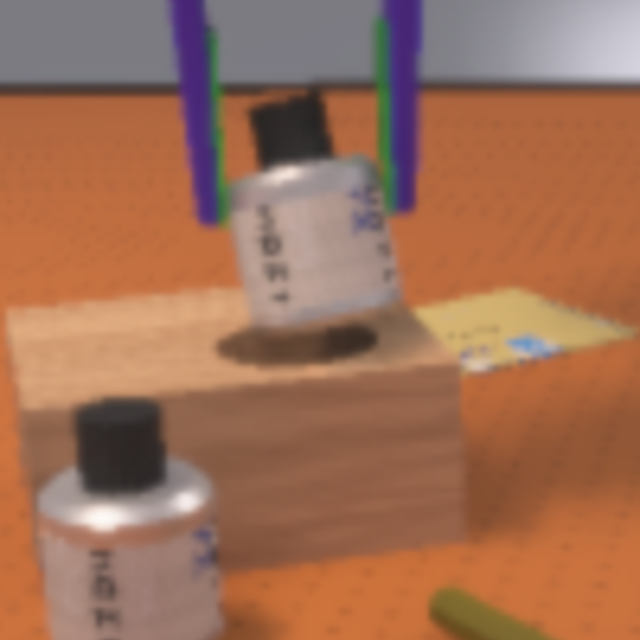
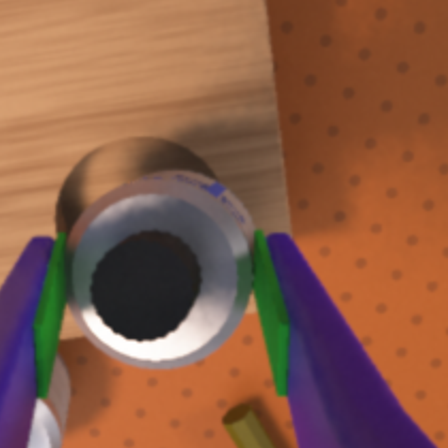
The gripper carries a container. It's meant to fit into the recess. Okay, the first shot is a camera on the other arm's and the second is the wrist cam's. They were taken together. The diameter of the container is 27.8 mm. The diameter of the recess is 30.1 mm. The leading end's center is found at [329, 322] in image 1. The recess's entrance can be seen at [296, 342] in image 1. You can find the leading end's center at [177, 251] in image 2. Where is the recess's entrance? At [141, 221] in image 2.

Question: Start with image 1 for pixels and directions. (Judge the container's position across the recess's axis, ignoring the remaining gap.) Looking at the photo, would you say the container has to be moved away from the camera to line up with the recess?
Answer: Yes
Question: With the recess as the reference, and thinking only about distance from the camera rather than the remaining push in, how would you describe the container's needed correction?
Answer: Further from the camera
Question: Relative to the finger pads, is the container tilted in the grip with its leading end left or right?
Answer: right
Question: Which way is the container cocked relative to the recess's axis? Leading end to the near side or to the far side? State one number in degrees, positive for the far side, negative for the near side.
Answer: -12.1
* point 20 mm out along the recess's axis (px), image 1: [290, 236]
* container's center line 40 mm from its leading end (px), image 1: [285, 102]
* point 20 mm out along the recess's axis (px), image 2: [140, 262]
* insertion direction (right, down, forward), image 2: [0.02, -0.35, 0.94]
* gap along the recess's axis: 4.5 mm
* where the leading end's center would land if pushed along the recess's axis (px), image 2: [176, 242]
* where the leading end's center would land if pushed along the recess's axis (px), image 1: [330, 346]
